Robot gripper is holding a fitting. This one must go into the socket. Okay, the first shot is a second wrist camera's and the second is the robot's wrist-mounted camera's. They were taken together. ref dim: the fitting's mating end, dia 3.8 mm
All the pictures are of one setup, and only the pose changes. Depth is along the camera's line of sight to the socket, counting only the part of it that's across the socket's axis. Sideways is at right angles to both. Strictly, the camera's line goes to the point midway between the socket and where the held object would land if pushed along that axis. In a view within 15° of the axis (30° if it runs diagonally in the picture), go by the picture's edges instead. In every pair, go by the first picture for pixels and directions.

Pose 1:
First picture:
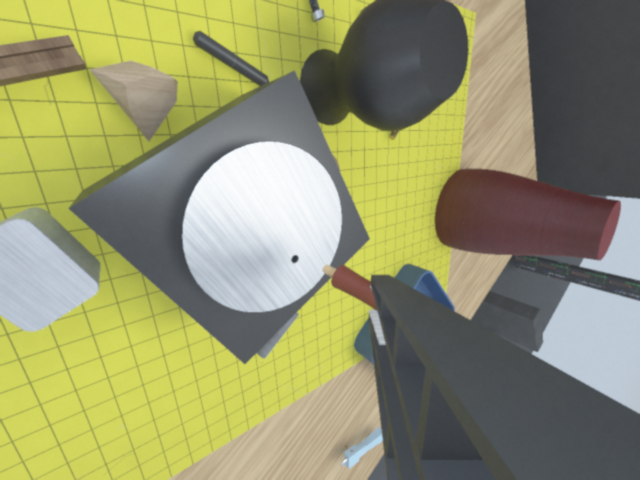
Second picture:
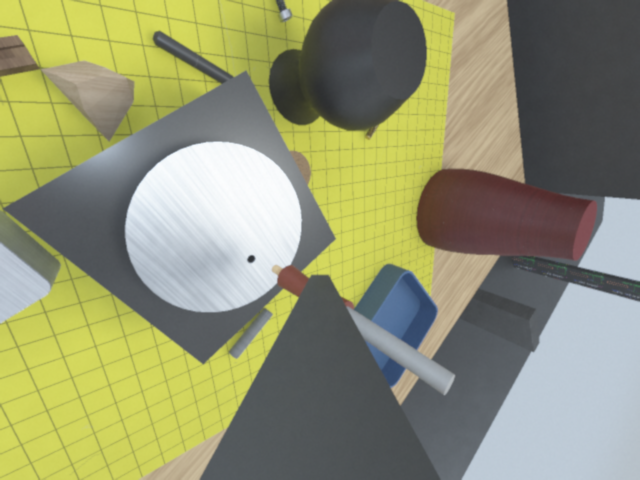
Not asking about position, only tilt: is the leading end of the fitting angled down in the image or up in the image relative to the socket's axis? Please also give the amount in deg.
1° up

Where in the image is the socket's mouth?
[295, 259]

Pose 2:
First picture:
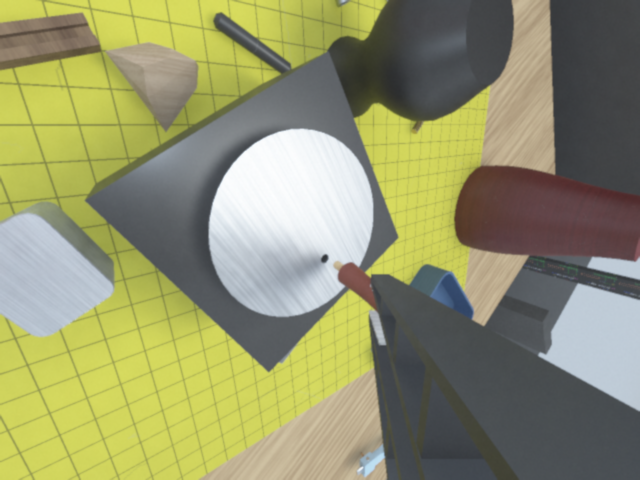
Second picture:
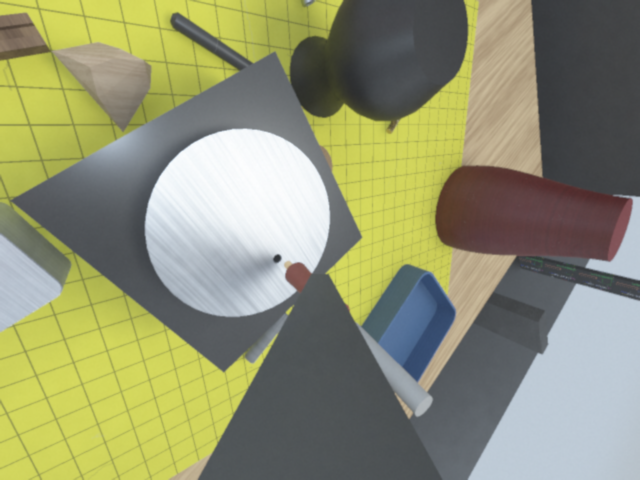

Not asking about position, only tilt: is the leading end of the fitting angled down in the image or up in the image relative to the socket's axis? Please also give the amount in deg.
9° up

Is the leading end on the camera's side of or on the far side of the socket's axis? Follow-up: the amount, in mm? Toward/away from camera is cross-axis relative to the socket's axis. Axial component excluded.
2.1 mm to the far side

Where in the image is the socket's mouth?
[325, 258]

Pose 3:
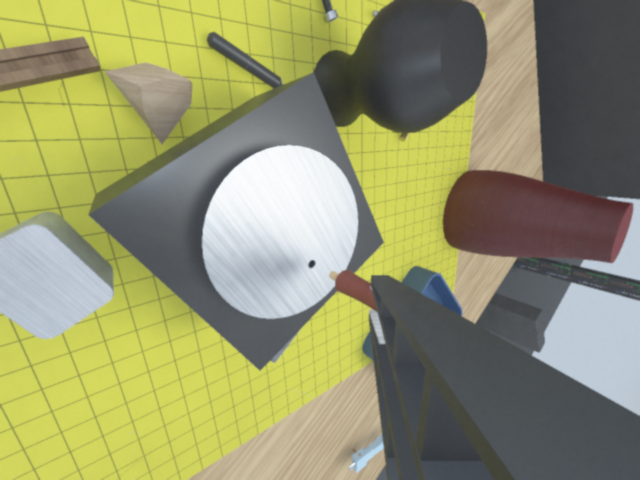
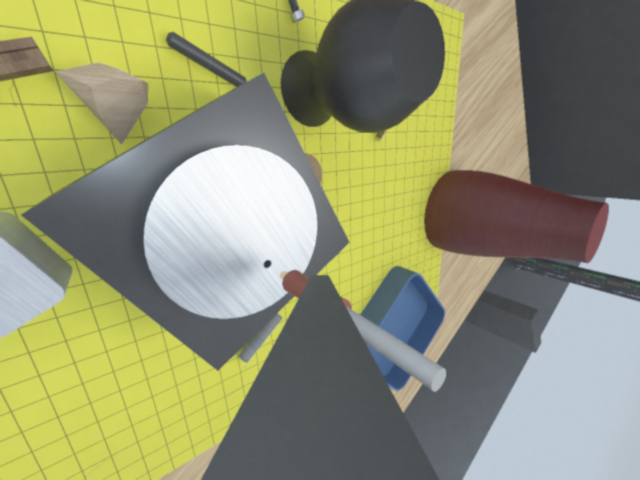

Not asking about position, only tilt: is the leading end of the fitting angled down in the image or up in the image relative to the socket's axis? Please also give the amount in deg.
0°

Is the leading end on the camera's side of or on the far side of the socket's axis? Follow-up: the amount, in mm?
0.0 mm

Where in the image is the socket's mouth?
[312, 264]

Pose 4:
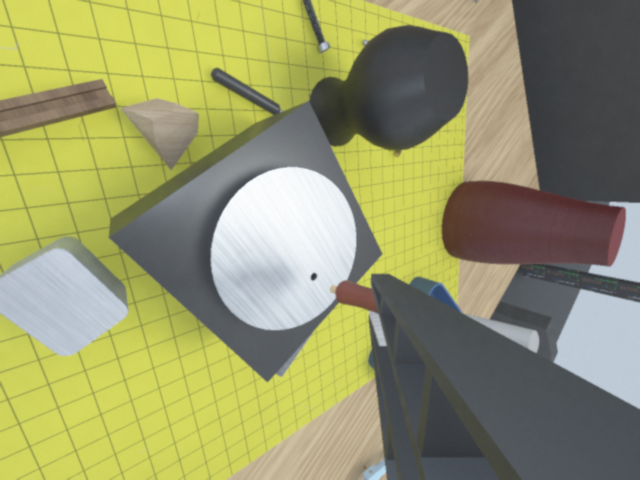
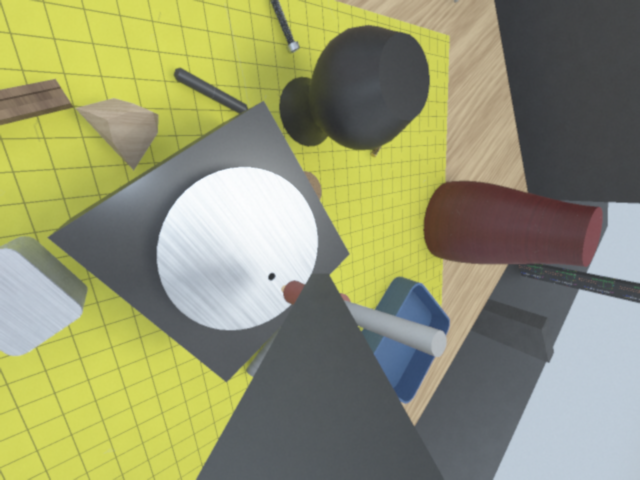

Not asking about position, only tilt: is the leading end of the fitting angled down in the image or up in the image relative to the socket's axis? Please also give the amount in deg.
7° down

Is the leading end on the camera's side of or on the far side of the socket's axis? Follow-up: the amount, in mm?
3.4 mm to the camera's side

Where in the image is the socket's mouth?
[313, 276]
